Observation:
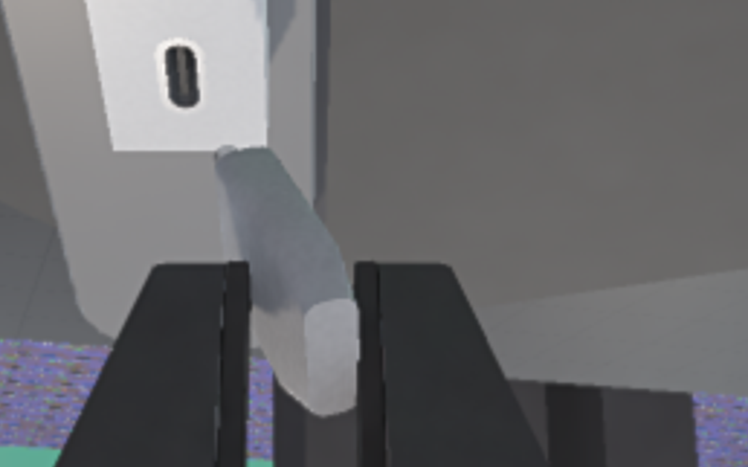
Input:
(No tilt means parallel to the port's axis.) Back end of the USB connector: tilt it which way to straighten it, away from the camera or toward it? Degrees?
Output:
Away from the camera, 24°
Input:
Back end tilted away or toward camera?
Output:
toward
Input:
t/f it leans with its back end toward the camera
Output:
true
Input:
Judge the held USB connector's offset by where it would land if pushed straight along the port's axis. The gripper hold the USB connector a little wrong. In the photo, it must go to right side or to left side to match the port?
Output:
Left side
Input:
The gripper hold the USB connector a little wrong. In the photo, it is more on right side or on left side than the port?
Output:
Right side
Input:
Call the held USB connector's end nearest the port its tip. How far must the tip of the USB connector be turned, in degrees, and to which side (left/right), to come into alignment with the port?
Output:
16 degrees, right
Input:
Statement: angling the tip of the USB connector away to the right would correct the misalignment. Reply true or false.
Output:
true
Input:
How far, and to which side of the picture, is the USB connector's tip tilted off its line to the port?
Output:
16° to the left
